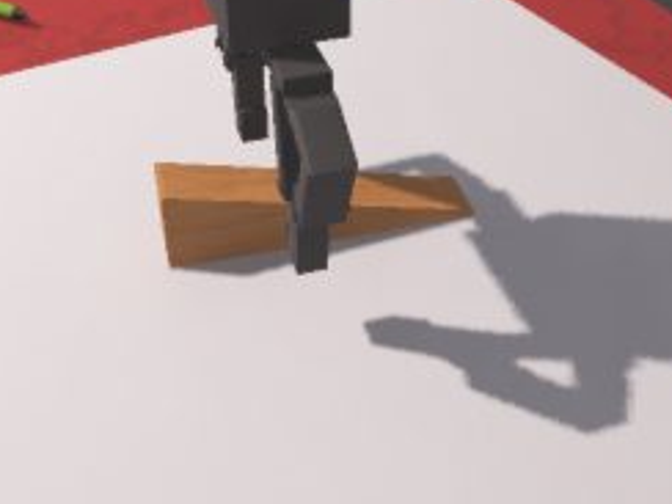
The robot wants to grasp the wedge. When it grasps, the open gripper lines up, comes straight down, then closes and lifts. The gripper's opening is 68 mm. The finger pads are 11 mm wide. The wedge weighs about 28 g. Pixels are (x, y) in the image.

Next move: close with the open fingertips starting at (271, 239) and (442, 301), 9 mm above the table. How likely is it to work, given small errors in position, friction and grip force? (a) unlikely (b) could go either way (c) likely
a
